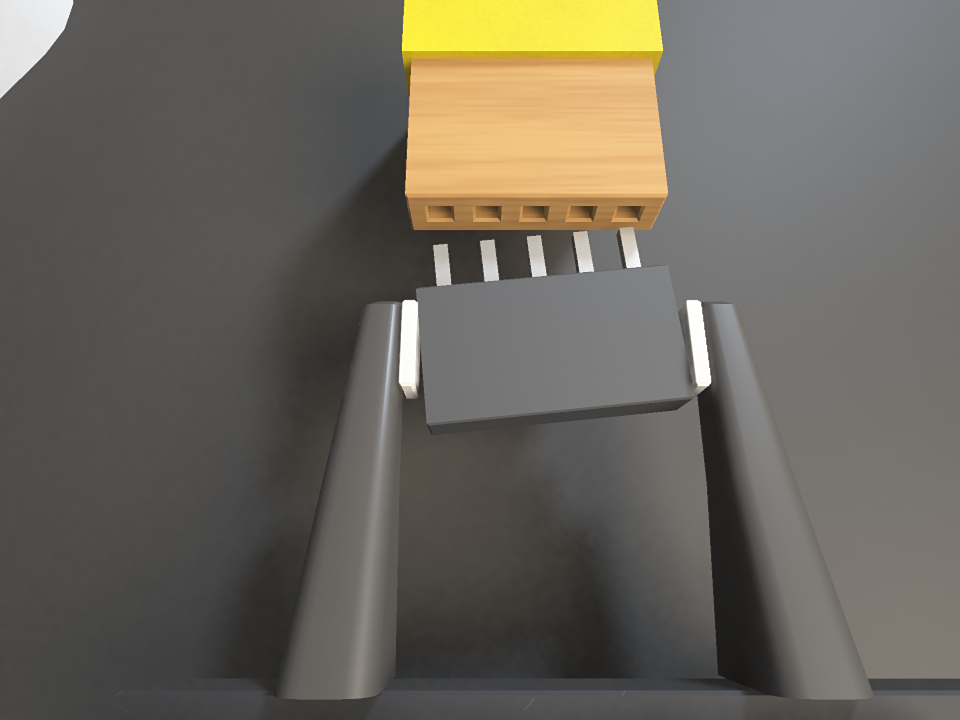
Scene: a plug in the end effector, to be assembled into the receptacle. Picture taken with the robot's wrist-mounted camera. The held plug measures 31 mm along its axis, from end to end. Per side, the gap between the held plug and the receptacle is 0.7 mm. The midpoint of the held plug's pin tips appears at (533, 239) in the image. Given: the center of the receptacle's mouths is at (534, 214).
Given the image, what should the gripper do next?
Tilt the plug's back end 6° to the left and 3° toward the viewer, pivoting on its leading end. Shift the plug 2.7 mm toward the viewer. Then guide it straight in.
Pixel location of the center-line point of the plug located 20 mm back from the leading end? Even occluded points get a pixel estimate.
(548, 349)
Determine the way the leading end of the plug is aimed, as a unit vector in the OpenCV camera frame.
[-0.10, -0.95, 0.29]
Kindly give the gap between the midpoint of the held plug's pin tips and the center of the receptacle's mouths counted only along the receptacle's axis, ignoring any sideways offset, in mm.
3.3
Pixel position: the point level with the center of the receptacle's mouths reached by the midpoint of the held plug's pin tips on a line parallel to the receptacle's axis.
(532, 222)
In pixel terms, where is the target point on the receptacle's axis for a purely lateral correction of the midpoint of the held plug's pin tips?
(534, 231)
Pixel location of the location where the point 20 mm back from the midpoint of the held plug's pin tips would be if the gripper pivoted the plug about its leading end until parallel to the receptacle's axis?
(536, 347)
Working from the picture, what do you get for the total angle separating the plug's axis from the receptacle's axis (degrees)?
7
